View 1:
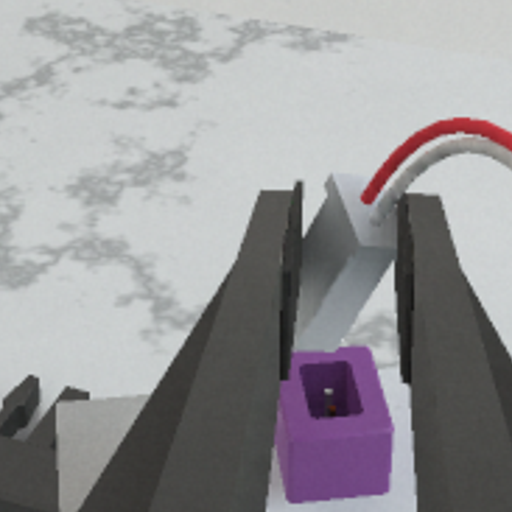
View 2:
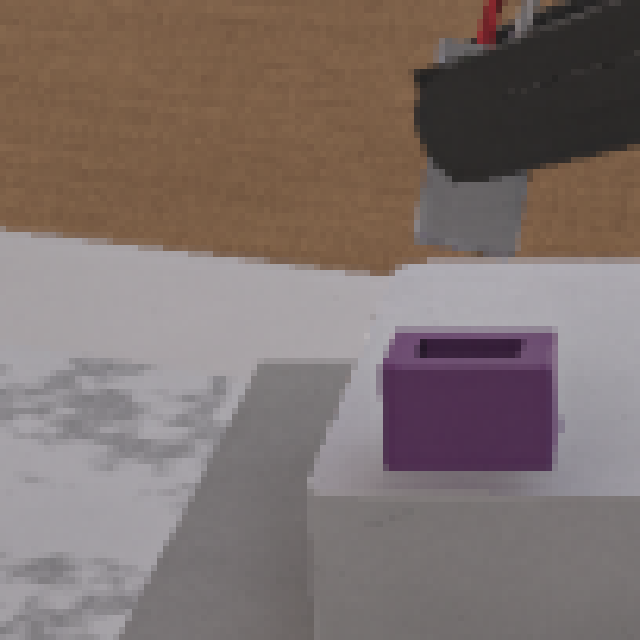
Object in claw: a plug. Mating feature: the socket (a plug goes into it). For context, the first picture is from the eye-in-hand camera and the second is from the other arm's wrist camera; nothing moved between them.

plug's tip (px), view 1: (303, 321)
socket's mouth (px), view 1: (330, 389)
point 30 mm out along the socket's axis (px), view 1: (338, 170)
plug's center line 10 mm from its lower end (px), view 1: (339, 261)
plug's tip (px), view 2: (463, 249)
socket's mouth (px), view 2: (470, 347)
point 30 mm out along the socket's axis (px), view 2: (461, 23)
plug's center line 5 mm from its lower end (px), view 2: (472, 194)
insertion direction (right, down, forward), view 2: [0.01, 0.94, 0.35]
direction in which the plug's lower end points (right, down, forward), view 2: [-0.18, 0.98, 0.01]
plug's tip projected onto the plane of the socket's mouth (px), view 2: (466, 357)
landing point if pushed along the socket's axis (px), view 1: (301, 391)
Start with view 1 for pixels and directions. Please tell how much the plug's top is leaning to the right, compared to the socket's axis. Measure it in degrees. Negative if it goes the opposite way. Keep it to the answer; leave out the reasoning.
22
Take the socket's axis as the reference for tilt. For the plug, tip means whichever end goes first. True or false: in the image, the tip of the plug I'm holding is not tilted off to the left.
False
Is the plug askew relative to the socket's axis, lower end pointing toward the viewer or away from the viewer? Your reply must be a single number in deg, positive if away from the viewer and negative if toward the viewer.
7
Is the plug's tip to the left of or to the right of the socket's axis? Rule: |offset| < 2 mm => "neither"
left
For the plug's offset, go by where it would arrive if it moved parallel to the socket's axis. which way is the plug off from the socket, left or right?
left
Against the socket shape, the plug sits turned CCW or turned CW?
CCW
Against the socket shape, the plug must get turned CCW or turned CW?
CW
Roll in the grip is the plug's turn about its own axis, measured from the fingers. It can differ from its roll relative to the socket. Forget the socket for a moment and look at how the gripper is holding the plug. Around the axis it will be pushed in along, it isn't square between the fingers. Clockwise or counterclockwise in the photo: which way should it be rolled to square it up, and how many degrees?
clockwise, 19 degrees
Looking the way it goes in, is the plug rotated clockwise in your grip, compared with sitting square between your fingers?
No
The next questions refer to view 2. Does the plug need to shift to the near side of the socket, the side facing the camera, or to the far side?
far
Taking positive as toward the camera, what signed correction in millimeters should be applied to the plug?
-3.3 mm
